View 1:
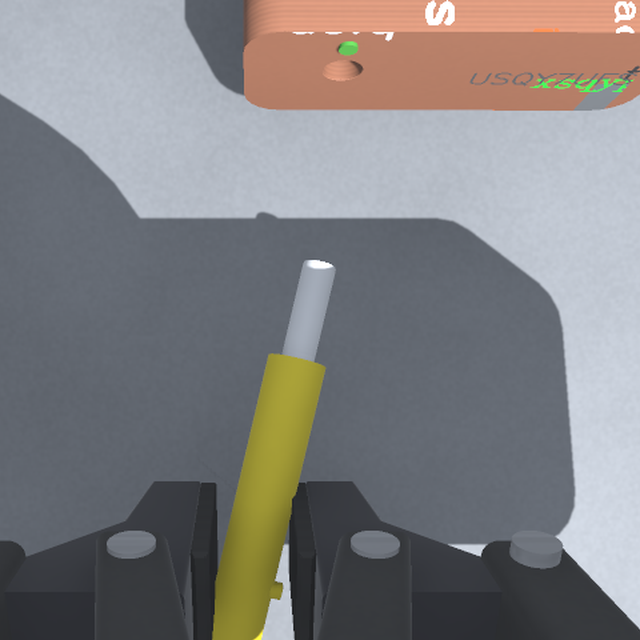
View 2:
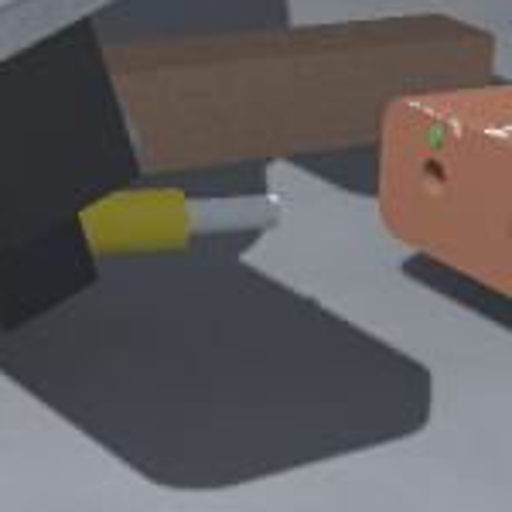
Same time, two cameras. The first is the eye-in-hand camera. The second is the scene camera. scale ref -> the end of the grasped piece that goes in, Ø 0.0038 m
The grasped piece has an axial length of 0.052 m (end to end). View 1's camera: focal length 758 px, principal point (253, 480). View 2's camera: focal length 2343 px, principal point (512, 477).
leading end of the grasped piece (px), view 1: (319, 265)
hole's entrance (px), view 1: (342, 70)
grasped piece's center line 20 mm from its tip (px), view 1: (279, 434)
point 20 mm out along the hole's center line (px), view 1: (341, 252)
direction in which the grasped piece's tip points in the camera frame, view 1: [0.23, -0.97, -0.05]
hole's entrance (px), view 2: (433, 177)
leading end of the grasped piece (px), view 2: (274, 210)
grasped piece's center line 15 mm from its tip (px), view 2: (148, 220)
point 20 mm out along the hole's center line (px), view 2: (292, 198)
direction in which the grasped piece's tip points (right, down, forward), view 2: [0.91, -0.12, 0.41]
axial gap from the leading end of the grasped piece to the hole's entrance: 2.09 cm
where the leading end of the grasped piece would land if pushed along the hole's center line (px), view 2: (421, 189)
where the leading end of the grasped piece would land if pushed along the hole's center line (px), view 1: (320, 79)

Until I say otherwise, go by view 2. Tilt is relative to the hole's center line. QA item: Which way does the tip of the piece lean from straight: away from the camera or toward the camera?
The tip leans 12.5° toward the camera.

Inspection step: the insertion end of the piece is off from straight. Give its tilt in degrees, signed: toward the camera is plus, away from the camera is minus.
12.5°

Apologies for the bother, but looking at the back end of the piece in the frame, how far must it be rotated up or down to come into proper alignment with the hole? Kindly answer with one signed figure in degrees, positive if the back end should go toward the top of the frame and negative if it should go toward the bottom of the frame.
-4.0°

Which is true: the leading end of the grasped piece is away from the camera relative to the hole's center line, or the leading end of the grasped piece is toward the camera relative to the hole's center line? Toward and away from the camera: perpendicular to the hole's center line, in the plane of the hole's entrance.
away

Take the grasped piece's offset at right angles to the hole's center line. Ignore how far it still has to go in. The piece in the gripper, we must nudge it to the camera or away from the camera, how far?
To the camera, 2.8 mm.

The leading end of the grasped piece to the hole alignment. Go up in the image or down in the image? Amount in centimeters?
up, 0.11 cm

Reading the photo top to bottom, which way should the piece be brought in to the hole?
Toward the top
